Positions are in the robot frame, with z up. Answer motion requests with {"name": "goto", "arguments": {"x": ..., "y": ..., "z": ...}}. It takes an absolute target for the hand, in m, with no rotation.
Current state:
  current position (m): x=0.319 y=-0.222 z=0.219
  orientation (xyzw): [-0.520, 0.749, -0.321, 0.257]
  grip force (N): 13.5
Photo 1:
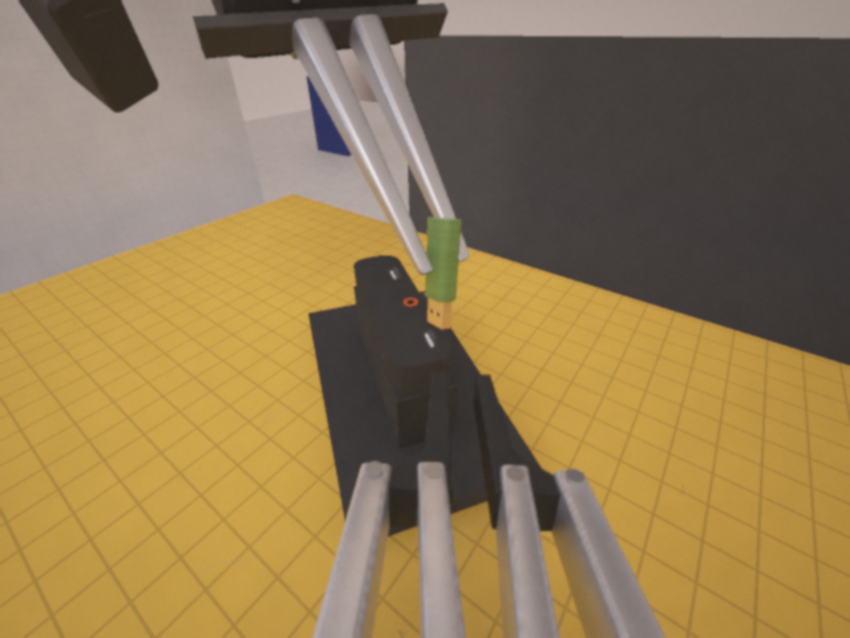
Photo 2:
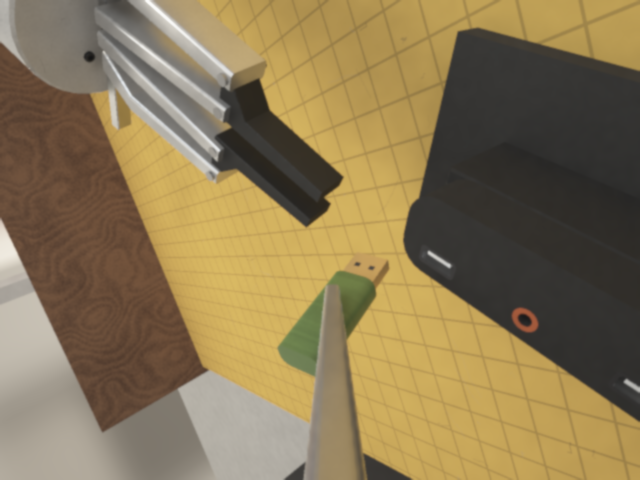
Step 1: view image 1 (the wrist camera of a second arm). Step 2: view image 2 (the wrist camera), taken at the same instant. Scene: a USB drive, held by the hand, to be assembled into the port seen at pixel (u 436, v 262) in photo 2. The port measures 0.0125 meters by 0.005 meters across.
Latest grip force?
13.5 N

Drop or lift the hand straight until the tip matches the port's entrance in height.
{"name": "goto", "arguments": {"x": 0.319, "y": -0.222, "z": 0.200}}
